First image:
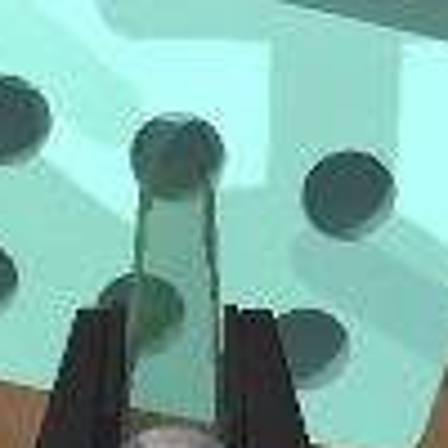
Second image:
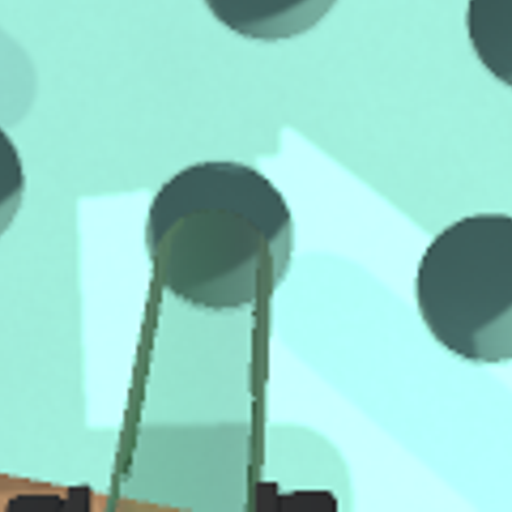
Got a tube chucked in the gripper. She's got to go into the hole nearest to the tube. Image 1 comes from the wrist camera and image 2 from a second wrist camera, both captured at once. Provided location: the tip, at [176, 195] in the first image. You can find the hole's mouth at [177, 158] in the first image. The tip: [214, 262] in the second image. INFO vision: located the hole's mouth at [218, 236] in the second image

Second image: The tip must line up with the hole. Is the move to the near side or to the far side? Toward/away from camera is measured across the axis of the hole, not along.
Far side

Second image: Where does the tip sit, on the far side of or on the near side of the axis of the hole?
Near side
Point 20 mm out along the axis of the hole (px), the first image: [177, 217]
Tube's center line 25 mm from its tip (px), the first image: [175, 279]
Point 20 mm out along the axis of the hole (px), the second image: [205, 340]
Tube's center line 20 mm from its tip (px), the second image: [200, 377]
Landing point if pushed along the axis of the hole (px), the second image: [219, 219]
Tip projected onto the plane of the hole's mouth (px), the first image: [176, 169]

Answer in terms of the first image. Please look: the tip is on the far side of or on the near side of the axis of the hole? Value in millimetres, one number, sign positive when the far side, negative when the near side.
1.3
